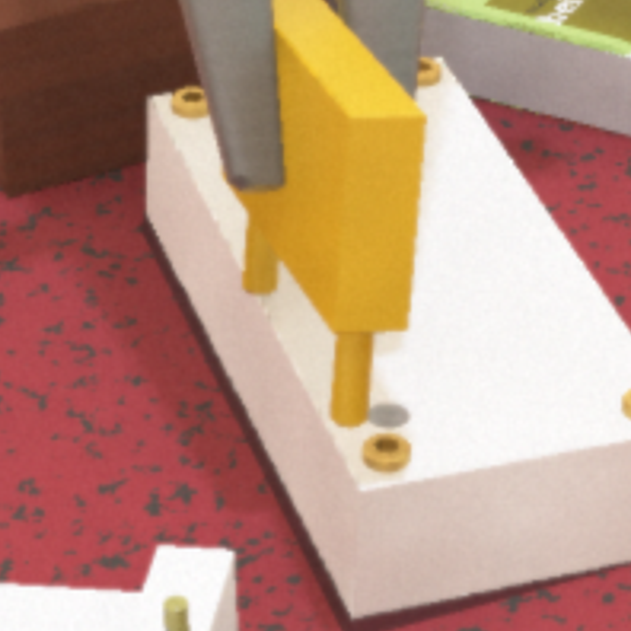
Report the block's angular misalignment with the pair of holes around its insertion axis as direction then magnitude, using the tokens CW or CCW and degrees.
CW 3
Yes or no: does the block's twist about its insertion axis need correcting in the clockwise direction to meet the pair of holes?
No
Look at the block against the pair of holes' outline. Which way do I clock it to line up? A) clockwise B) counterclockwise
B
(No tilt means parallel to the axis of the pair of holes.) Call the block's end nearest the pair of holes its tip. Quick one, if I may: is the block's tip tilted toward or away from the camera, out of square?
Toward
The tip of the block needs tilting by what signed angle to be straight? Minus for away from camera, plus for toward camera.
-12°
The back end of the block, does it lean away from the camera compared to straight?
Yes
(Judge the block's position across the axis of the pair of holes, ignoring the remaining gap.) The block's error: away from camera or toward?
Toward the camera.
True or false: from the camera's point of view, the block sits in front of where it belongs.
True
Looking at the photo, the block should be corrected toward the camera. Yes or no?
No
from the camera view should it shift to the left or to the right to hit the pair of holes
to the right
